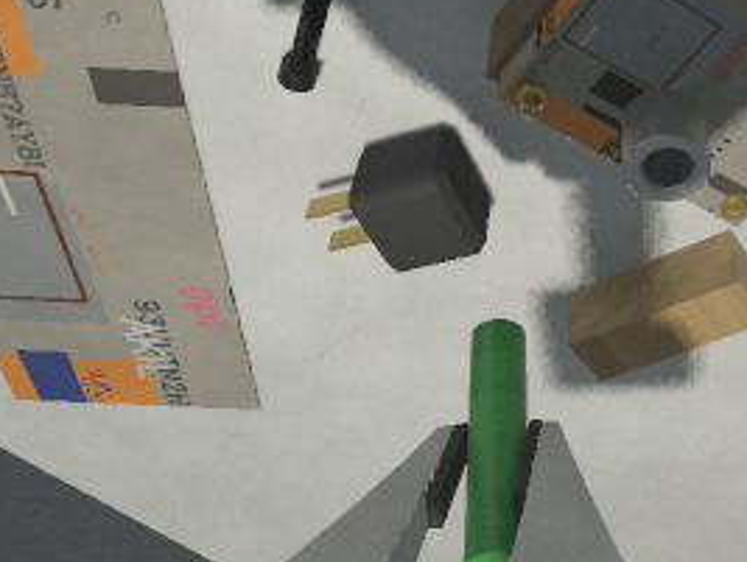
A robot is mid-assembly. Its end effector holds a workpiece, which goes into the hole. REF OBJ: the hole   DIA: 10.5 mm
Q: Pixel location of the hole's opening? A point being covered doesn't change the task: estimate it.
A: (668, 170)
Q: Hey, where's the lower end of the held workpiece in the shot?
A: (498, 336)
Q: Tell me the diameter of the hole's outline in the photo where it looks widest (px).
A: 52
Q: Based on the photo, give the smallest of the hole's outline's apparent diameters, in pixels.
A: 38
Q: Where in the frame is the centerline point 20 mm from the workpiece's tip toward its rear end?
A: (497, 430)
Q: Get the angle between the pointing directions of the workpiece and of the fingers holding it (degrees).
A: 35
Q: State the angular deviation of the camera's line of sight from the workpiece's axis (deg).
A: 52
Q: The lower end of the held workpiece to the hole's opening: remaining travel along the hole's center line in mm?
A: 30 mm
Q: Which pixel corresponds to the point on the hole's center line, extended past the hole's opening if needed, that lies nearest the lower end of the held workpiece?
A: (680, 281)
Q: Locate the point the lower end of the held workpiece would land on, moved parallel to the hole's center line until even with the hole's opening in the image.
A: (507, 224)
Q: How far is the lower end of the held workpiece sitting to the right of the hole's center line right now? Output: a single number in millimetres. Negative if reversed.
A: -33
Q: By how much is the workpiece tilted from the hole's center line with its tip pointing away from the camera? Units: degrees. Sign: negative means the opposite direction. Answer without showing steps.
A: -1
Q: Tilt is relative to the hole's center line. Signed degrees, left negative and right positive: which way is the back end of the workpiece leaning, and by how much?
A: +4°
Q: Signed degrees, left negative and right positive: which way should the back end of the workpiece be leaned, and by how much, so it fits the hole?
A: -4°
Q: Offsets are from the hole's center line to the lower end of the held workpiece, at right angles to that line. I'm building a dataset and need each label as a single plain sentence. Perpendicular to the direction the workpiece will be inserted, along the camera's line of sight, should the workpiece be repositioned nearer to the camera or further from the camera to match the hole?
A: It should be repositioned nearer to the camera.
